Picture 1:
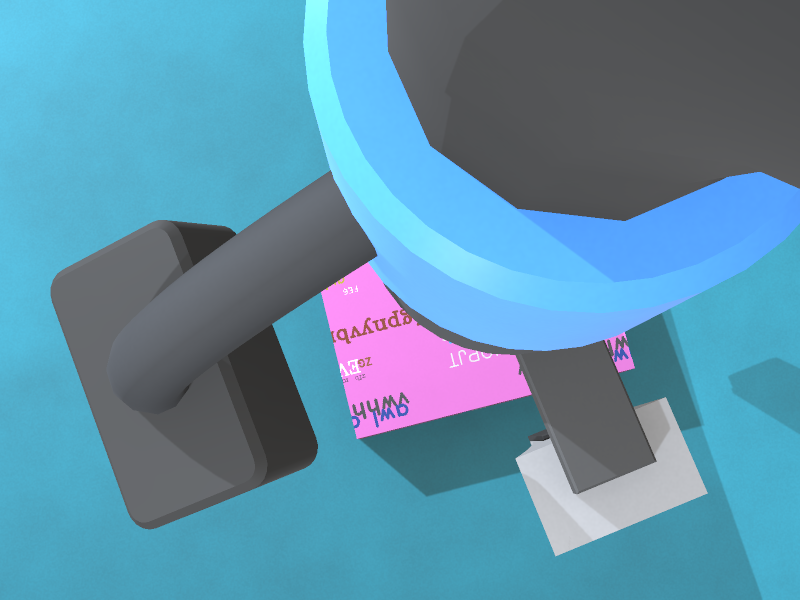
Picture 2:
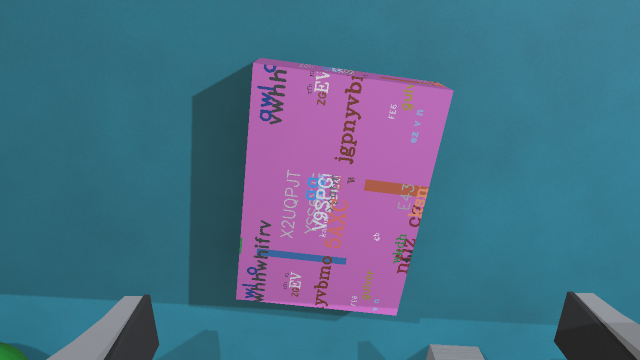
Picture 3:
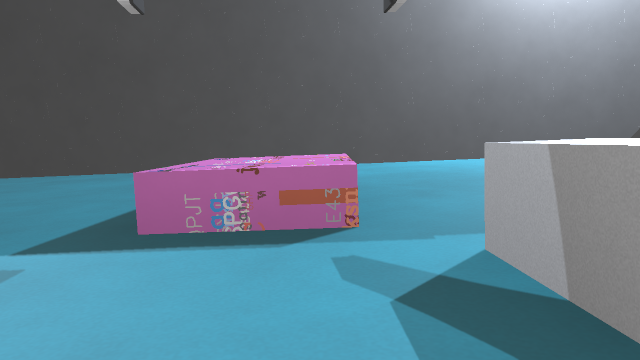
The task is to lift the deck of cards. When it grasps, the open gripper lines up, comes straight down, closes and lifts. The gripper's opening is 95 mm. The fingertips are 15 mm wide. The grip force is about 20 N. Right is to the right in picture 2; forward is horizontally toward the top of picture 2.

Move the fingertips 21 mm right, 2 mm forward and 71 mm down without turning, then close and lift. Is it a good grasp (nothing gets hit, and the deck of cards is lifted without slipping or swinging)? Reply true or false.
false

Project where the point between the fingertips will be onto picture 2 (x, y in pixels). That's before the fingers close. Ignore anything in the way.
(393, 191)

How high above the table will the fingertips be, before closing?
6 mm

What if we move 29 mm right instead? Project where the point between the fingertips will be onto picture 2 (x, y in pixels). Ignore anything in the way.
(480, 317)

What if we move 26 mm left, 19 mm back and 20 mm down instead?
(263, 321)
